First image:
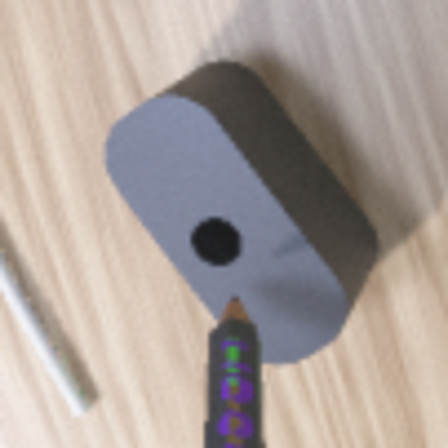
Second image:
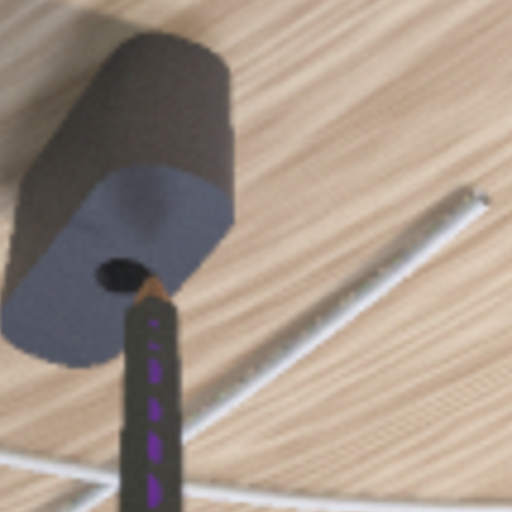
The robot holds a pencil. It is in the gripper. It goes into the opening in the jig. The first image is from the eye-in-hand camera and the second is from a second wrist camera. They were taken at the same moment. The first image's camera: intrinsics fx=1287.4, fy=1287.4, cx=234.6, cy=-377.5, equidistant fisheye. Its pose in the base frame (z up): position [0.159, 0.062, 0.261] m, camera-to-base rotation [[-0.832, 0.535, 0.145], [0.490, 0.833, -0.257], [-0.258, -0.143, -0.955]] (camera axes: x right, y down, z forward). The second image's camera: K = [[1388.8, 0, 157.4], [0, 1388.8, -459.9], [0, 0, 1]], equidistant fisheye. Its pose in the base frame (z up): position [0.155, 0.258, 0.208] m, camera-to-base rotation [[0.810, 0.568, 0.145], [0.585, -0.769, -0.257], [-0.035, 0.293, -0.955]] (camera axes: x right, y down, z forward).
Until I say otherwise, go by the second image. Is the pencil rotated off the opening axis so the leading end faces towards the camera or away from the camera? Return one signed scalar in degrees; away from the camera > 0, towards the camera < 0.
17
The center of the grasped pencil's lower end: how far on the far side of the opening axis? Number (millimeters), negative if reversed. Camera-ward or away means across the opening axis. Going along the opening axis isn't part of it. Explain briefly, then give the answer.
The second image: leading end at [153, 273], opening at [122, 277]
The first image: leading end at [235, 296], opening at [216, 242]
Let g be the gap along the axis, d the offset away from the second image's camera, and s the offset to the right in the second image
s ≈ 5.1 mm
In the second image it looks -1.1 mm out along the axis: 0.74 g + 0.67 d - 0.01 s = -1.1
In the first image it looks 9.2 mm across the axis (right is positive): -0.98 d + 0.2 s = 9.2
Solving: g = 6.1 mm, d = -8.3 mm
Answer: -8.3
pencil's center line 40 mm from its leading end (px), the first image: [235, 419]
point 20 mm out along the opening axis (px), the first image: [184, 277]
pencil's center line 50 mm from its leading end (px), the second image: [152, 446]
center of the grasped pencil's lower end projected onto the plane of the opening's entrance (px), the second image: [154, 247]
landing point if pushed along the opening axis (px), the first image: [243, 285]
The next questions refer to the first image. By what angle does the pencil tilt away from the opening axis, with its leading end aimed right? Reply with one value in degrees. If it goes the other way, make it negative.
-15
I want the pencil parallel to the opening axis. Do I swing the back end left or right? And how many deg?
left, 15°
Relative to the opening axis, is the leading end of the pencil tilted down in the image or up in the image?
up
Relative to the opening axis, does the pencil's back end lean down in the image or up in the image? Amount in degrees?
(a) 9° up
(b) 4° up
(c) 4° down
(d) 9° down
d
